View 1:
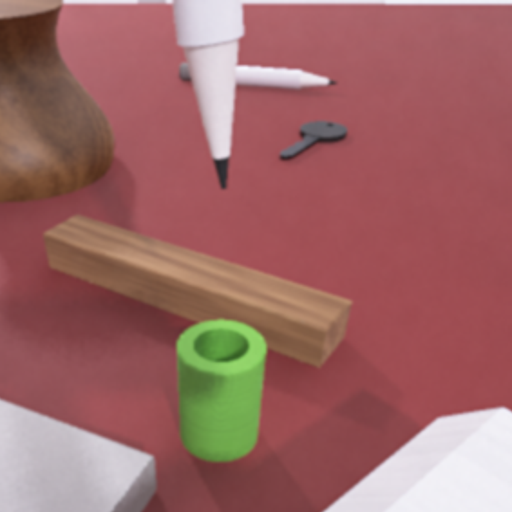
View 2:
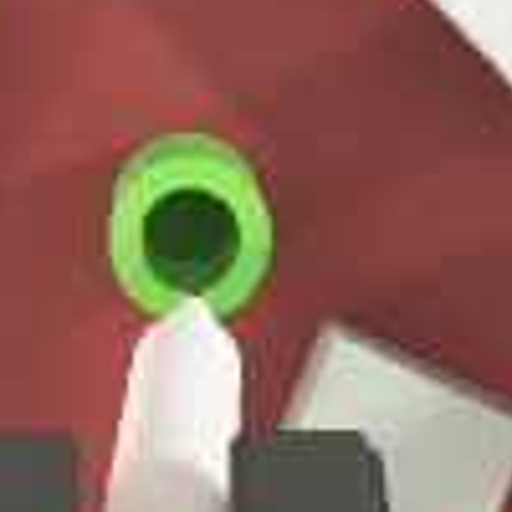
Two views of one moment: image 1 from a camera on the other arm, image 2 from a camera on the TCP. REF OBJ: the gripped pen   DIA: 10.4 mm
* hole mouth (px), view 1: (221, 344)
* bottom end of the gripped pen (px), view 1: (223, 188)
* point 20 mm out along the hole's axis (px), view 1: (223, 265)
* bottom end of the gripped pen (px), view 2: (195, 294)
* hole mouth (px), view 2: (190, 239)
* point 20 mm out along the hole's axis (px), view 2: (193, 266)
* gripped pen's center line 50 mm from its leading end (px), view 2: (173, 476)
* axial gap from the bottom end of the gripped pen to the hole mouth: 36 mm
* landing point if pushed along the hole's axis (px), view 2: (190, 242)
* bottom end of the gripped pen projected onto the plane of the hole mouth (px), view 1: (219, 344)
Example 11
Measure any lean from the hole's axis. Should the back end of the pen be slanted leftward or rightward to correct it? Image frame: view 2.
It should be slanted rightward.
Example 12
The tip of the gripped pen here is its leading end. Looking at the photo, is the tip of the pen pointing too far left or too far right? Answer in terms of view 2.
It's pointing too far right.
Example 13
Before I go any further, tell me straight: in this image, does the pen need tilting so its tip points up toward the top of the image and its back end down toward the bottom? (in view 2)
No
